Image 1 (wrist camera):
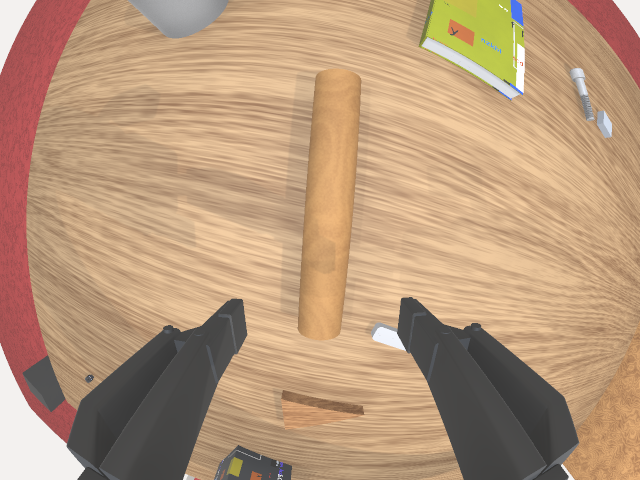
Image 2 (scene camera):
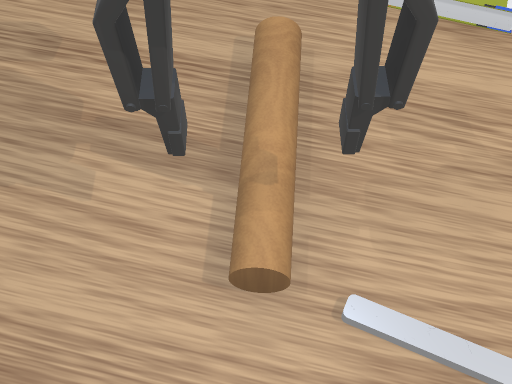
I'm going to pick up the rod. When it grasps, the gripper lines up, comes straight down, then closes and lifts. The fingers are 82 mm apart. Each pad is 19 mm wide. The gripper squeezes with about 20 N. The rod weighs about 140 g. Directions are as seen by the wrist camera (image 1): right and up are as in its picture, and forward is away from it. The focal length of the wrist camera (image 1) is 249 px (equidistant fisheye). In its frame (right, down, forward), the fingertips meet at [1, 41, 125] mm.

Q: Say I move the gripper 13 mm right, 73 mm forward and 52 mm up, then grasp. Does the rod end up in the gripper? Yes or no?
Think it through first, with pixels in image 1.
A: Open fingertips: [286, 227] and [387, 226]
Their height above the table: 14 mm
Way in: clear.
The fingers overlap it by 23 mm from their tips.
Width at the pads: 38 mm
Once gripped, the pads press on it head-on.
Weight: about 140 g
Center of mass: [329, 205], 17 mm horizontally from the middle of where it's gripped
The pads can hold that.
Answer: Yes

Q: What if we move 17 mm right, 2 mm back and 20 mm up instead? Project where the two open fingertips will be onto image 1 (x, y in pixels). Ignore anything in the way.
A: [273, 282] and [430, 279]

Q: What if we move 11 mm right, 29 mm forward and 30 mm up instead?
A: [273, 259] and [402, 257]

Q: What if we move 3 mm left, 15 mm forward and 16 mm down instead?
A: [249, 335] and [384, 335]

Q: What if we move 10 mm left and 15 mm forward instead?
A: [237, 309] and [375, 309]

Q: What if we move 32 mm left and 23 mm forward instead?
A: [208, 303] and [335, 307]

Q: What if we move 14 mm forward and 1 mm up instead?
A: [252, 308] and [391, 307]

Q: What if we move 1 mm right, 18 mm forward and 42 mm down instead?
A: [259, 369] and [386, 368]
